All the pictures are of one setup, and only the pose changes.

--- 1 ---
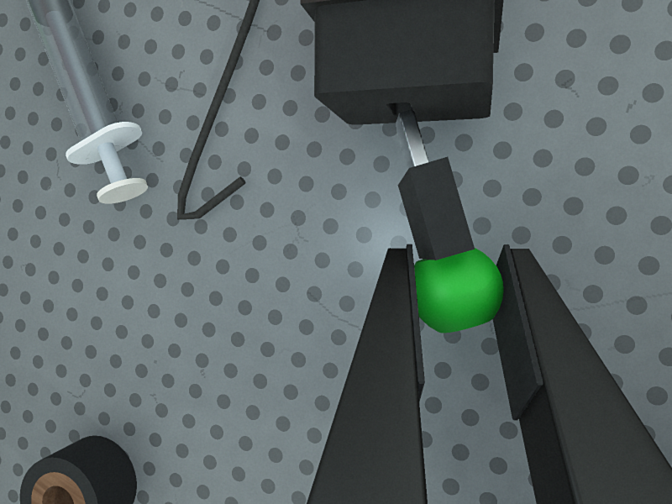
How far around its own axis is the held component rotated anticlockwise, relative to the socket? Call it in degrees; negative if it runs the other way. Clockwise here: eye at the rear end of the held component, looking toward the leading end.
-14
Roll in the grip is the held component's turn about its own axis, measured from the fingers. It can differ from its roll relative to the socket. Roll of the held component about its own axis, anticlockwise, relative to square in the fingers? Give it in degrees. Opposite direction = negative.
0
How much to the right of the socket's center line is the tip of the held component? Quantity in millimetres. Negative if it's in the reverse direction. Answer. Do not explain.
0.5
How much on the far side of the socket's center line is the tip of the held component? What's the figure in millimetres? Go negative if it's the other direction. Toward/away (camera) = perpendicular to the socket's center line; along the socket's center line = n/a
2.4
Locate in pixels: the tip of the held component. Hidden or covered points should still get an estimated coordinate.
(403, 116)

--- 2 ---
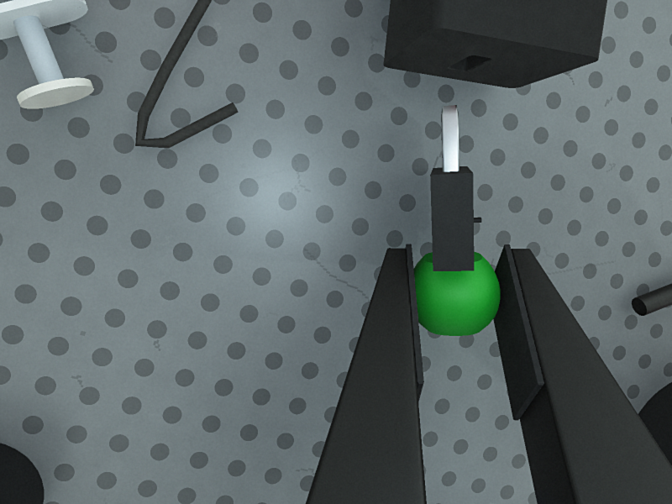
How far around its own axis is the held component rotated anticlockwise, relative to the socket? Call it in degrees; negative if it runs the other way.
24
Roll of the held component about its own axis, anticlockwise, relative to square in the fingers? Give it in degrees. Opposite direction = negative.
10
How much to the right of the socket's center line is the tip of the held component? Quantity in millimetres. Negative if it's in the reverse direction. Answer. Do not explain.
-2.9
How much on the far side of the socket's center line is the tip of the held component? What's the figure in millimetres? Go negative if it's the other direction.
-1.1
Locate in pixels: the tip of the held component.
(449, 106)

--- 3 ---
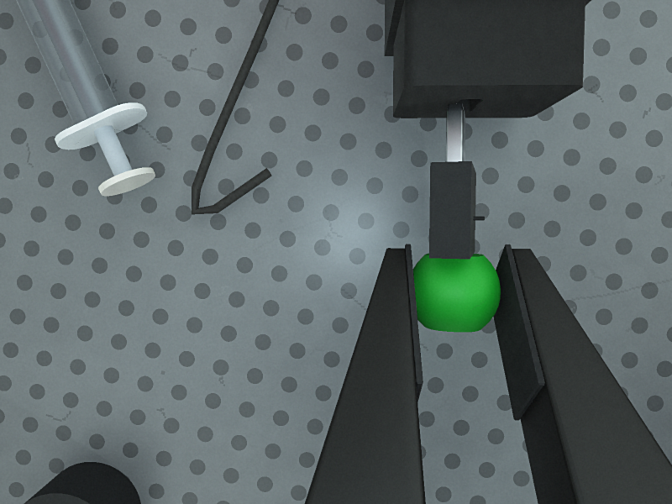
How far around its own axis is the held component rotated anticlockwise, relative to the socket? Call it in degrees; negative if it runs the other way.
15
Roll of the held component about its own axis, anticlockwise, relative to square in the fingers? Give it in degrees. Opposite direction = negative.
15
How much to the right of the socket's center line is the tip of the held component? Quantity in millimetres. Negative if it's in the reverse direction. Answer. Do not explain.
-2.0
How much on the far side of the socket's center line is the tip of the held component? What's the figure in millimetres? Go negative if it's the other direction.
-1.6
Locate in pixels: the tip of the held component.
(456, 108)

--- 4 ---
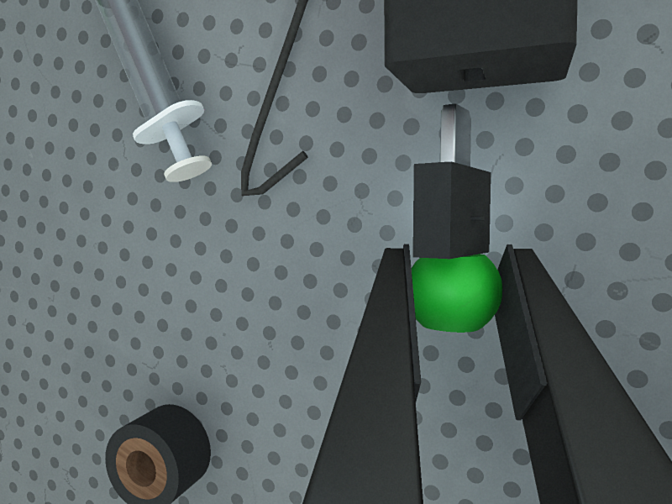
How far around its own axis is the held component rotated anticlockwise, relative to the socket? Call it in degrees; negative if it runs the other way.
13
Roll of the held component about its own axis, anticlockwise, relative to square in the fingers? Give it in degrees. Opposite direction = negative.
32
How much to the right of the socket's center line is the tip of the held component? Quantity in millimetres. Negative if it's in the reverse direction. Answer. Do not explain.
-3.3
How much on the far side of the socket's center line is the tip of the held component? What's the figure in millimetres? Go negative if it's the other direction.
2.3
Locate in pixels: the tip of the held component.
(456, 108)

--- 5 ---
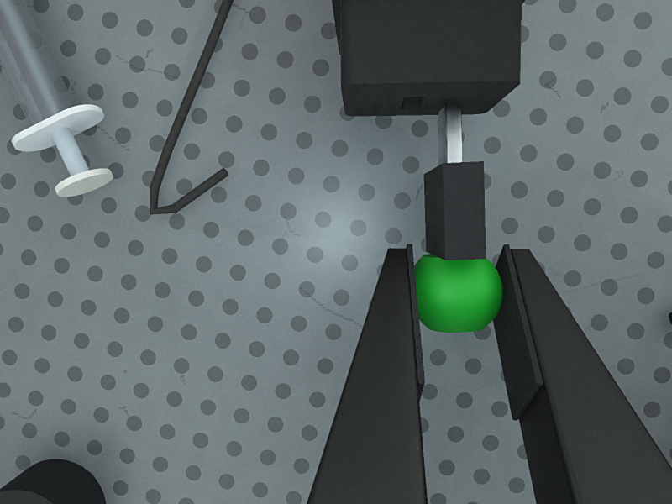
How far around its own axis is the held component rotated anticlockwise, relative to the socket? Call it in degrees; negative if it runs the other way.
-1
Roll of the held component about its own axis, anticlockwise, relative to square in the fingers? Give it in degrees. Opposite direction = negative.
0
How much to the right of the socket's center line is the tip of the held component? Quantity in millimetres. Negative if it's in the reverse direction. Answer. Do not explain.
7.8
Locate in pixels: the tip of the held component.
(448, 108)

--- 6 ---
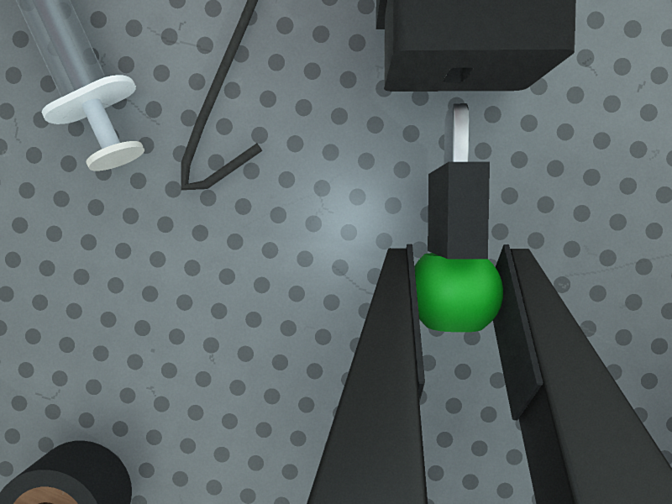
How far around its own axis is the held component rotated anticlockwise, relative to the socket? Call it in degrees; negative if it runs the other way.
0
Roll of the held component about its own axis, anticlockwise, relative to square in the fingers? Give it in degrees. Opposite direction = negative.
0
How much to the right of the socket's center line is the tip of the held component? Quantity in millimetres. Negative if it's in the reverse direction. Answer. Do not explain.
0.0
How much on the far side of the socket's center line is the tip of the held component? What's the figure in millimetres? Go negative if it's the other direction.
0.0
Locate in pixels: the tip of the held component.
(456, 108)

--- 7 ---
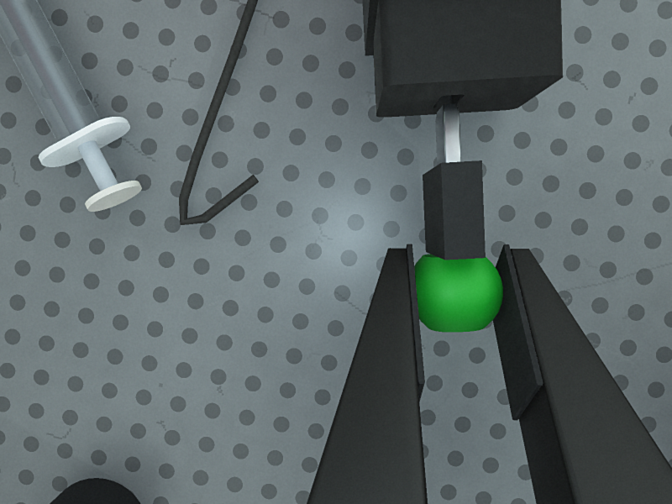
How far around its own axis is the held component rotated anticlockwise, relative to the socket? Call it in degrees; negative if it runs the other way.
0
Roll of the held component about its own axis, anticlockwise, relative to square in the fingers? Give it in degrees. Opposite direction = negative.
0
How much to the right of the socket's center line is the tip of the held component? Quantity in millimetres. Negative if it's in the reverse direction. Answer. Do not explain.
-0.4
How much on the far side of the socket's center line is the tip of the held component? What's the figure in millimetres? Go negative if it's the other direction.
-0.4
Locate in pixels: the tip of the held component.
(446, 108)

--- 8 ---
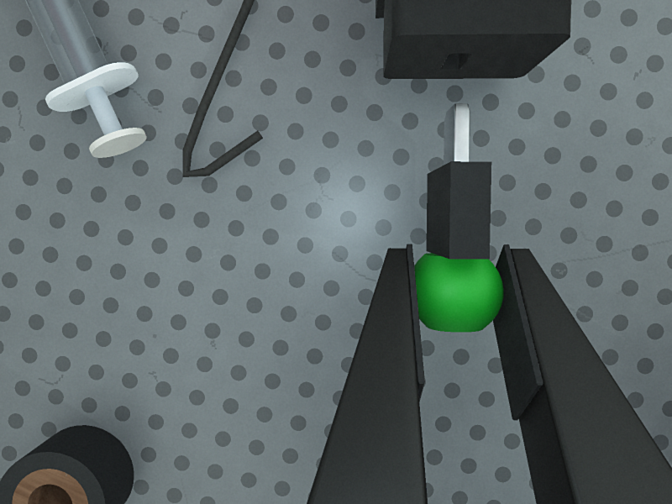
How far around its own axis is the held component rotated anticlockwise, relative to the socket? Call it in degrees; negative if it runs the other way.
-2
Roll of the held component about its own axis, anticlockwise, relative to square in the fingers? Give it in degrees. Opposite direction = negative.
-2
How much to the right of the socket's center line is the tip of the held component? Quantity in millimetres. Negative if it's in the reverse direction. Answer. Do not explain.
0.5
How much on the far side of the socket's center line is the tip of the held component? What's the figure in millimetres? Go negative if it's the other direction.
-1.7
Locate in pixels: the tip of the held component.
(456, 108)
